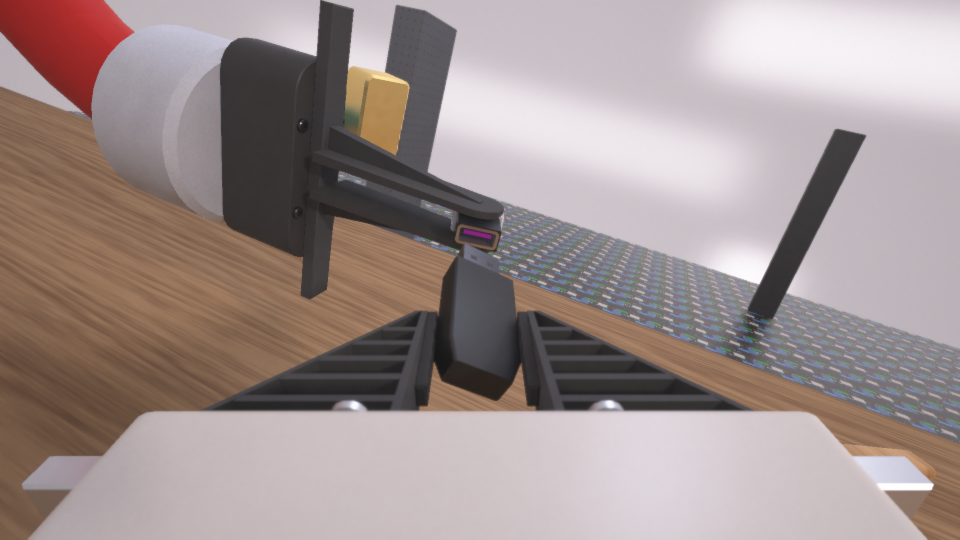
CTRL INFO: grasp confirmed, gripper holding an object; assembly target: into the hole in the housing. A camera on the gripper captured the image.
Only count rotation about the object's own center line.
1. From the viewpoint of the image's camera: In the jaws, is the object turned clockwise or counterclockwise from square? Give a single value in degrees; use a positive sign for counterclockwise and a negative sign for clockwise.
-28
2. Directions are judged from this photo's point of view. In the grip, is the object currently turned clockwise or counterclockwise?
Clockwise
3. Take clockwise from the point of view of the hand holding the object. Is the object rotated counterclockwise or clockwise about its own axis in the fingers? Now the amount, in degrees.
28° clockwise
